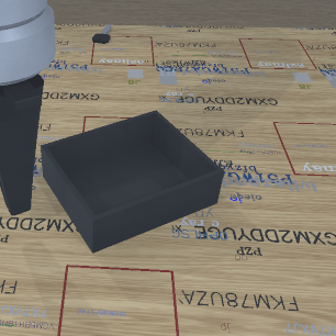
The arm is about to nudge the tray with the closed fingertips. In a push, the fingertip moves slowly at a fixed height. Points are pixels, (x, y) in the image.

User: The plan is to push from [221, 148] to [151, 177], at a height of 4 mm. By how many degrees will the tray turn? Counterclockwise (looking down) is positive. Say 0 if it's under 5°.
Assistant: 0
